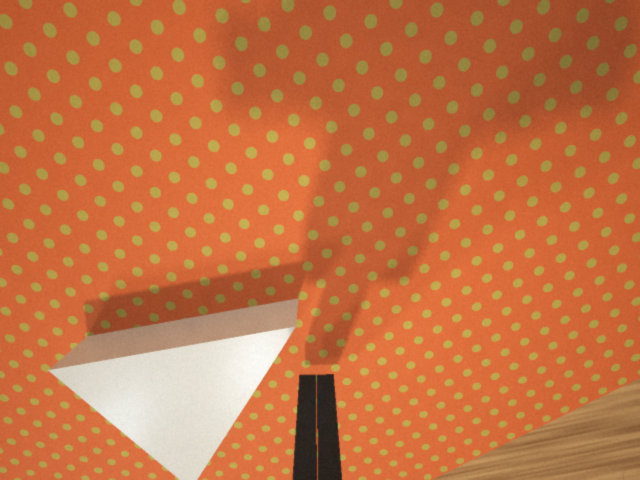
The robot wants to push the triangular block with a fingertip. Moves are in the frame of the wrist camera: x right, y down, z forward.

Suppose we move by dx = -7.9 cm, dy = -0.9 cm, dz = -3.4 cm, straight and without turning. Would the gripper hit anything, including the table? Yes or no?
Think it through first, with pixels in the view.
Path of the gripper's tip: [316, 383] to [20, 409]
Height above the table: 0.8 cm to 3.6 cm
After 1.6 cm, a finger hits the triangular block at [256, 378].
Answer: Yes

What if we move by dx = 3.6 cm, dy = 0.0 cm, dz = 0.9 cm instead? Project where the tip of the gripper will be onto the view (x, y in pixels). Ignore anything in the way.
[406, 373]

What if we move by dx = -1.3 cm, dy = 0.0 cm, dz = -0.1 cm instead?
[282, 384]
